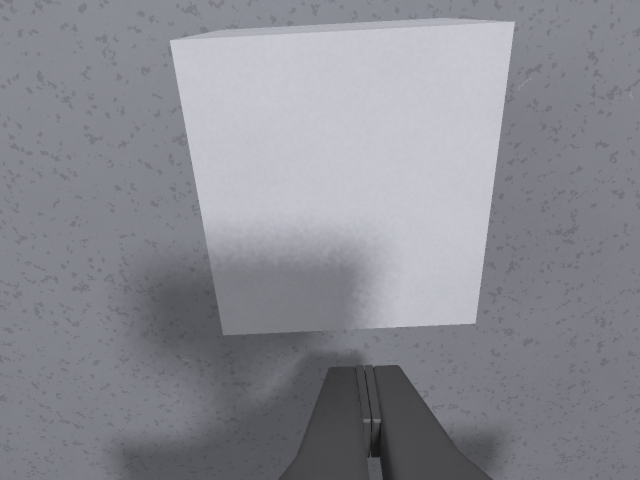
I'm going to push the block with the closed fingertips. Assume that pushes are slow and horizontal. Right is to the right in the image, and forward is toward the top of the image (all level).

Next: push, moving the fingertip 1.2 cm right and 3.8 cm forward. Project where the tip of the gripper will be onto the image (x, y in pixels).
[426, 251]

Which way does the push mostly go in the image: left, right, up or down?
up

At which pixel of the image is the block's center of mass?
[339, 167]

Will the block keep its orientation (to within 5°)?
No.
